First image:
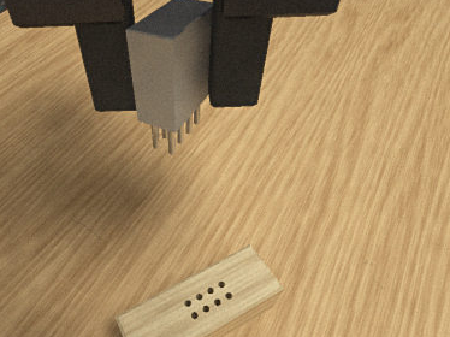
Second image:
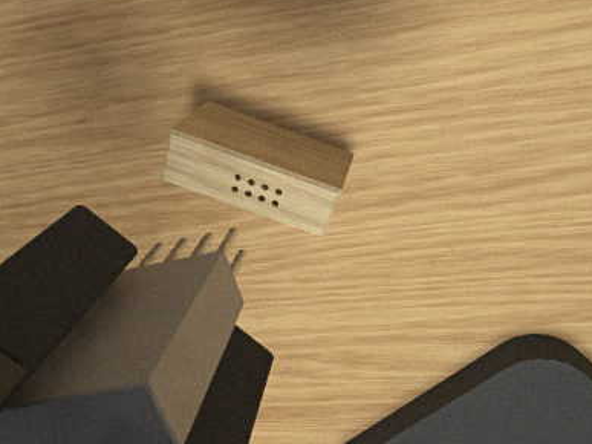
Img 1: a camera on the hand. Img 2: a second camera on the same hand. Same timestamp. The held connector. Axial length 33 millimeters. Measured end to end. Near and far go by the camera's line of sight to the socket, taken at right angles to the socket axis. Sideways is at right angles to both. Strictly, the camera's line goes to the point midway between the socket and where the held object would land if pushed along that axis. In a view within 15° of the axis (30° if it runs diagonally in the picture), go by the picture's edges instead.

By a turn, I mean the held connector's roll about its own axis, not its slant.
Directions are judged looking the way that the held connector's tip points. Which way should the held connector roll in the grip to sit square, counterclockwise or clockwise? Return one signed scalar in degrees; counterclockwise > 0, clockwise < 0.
30
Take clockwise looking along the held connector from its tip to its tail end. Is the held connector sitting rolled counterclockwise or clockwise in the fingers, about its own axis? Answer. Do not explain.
counterclockwise
